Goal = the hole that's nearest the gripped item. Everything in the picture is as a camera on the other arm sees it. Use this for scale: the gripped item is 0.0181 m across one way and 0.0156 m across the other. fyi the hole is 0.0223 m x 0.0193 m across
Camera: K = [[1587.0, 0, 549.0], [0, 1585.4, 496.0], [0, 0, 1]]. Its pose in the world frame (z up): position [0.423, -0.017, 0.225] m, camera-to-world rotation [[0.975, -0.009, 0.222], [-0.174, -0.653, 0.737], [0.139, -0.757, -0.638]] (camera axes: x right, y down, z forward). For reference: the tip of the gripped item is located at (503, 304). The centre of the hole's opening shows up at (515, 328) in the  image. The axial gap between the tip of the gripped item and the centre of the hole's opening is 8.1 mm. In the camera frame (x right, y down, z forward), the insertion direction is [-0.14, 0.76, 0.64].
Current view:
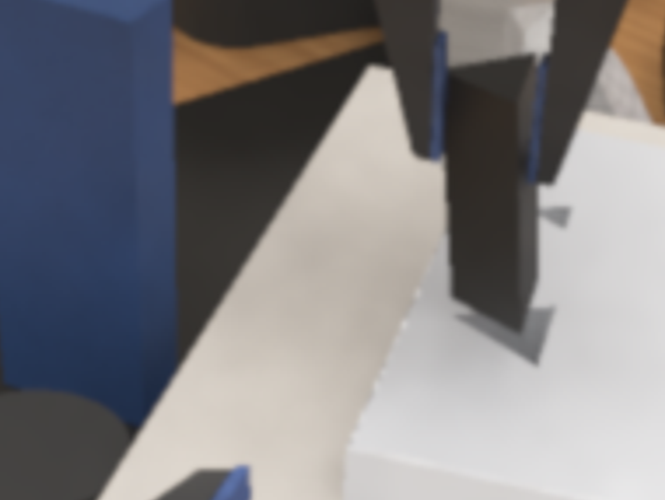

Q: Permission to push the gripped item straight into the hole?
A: No. Swing the gripped item's rear end 8° right and 4° away from the camera, pivoting on its tip. Move the gripped item 3.0 mm right and 4.2 mm away from the camera. Then guide it straight in.
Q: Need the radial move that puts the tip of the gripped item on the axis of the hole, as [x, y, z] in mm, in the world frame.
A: [3.9, 3.4, 0.0]
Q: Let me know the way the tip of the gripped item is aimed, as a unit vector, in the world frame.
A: [0.15, 0.04, -0.99]
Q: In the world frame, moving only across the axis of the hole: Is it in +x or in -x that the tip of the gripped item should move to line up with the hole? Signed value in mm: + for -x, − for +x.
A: -3.9
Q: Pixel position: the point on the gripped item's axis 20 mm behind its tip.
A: (501, 216)
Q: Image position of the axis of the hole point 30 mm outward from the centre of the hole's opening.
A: (535, 195)
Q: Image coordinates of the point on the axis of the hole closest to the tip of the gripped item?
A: (520, 294)
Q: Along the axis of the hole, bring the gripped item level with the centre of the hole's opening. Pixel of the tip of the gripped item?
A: (498, 338)
